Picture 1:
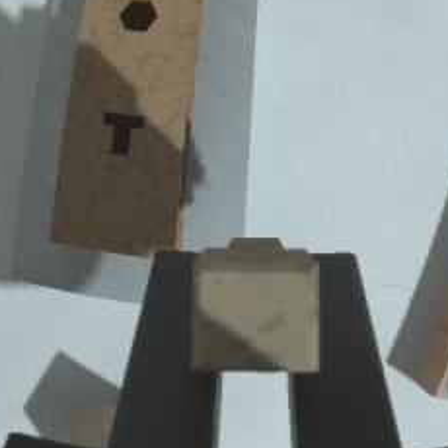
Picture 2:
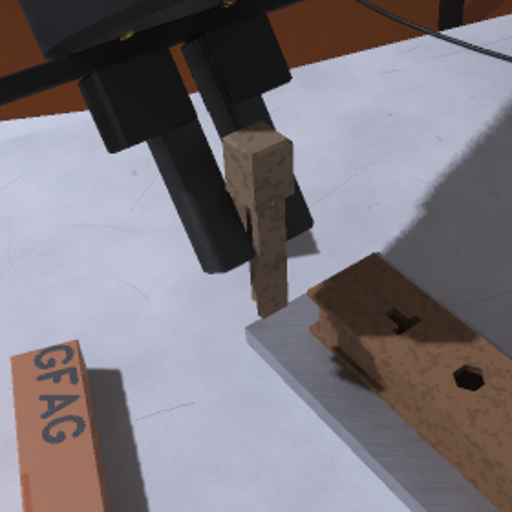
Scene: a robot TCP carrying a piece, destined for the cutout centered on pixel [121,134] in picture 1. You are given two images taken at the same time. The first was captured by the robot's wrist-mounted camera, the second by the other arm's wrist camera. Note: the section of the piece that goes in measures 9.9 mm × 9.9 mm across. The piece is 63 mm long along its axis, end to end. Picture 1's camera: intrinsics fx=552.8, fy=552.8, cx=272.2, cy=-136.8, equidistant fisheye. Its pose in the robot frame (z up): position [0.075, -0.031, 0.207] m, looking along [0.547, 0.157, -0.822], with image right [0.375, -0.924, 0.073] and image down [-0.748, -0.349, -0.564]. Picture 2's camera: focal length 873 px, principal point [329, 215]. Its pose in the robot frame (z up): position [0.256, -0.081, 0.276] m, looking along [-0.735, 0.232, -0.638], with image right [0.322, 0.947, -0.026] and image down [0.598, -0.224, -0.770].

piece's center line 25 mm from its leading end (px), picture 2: [263, 244]
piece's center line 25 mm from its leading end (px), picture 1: [255, 274]
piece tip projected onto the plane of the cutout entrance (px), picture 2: [268, 320]
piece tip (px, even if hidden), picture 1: [255, 258]
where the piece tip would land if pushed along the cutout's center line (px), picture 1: [254, 255]
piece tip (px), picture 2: [266, 305]
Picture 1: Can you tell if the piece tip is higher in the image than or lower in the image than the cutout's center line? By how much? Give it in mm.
lower, 28.0 mm
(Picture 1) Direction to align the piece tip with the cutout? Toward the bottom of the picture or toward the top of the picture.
up
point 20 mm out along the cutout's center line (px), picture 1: [104, 123]
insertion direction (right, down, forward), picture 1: [-0.07, 0.56, 0.82]
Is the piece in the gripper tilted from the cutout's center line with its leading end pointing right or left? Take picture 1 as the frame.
right
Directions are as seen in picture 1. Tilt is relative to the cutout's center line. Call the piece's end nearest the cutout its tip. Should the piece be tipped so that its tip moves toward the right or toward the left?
Its tip should move toward the left.
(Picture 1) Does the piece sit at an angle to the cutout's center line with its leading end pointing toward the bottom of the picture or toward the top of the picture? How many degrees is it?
0 degrees
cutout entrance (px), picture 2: [399, 319]
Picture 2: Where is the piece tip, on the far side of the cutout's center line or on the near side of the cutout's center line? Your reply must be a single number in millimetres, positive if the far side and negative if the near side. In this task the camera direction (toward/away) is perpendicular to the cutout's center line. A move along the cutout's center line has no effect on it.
+1.2
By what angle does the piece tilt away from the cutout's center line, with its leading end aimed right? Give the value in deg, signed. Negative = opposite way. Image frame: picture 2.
-2
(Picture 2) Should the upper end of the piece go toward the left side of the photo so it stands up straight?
Yes
